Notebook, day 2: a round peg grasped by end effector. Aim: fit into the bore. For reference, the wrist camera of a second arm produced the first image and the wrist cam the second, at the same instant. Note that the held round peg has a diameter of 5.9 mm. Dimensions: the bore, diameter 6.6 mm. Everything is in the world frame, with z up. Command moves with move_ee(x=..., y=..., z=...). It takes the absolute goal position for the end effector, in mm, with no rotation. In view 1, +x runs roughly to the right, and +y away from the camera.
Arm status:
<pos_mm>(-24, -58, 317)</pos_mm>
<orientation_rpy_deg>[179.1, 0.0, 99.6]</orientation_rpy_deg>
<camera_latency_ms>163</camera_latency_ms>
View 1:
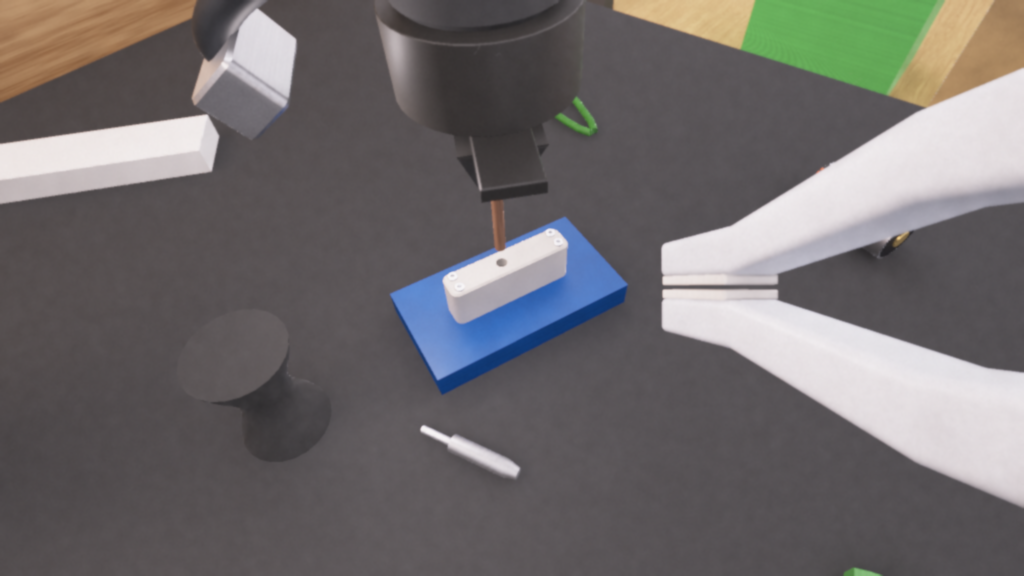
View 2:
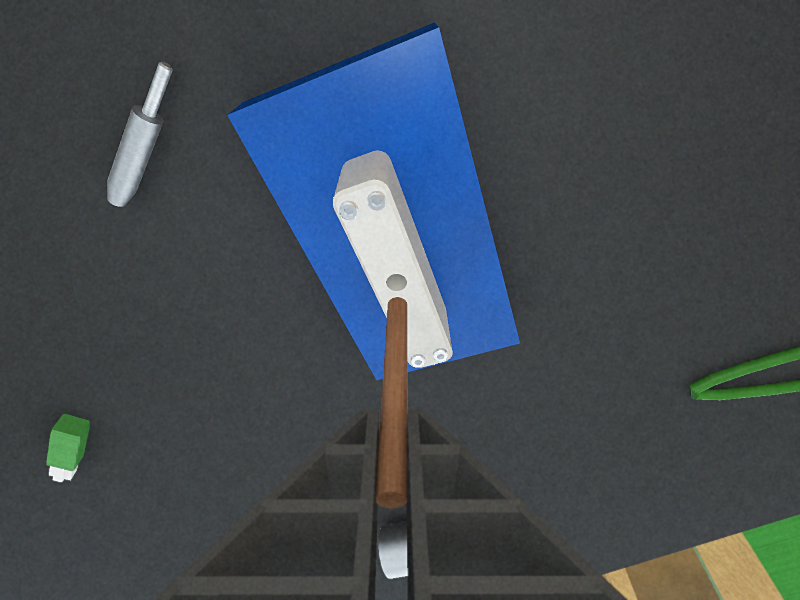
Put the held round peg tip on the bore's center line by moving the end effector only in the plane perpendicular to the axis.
move_ee(x=-24, y=-58, z=317)
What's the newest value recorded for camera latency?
163 ms
